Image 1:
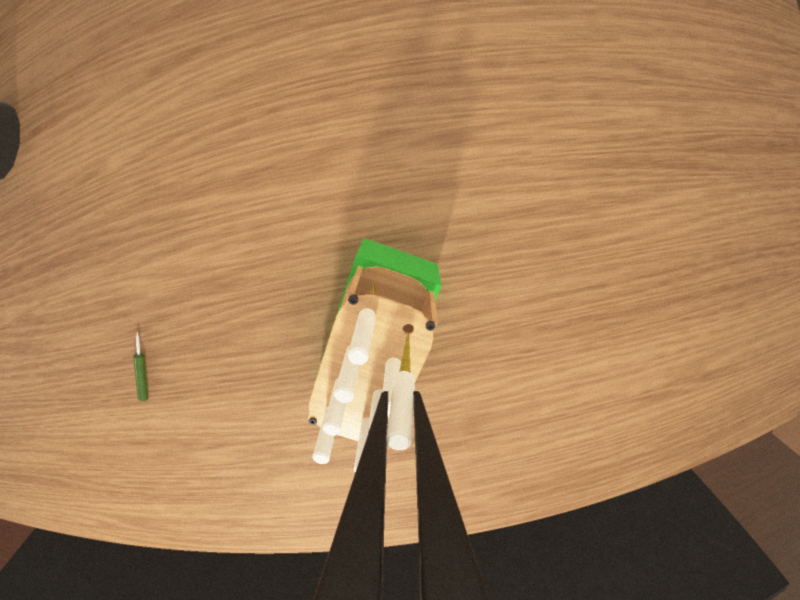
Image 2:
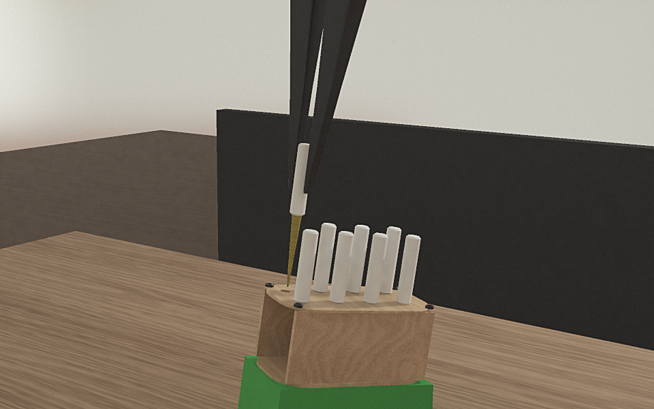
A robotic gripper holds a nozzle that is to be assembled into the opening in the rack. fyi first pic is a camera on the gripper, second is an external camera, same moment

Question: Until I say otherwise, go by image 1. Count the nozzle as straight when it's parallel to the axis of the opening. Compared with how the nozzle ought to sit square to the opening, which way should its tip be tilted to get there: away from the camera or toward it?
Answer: Toward it

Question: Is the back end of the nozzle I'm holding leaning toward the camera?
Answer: Yes.

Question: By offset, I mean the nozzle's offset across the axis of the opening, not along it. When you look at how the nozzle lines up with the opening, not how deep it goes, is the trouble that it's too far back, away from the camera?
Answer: Yes

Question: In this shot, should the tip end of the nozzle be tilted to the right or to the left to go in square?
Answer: It should be tilted to the left.

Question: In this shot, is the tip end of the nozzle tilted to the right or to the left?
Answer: It's tilted to the right.

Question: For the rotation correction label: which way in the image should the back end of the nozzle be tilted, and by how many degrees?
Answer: Right, 2°
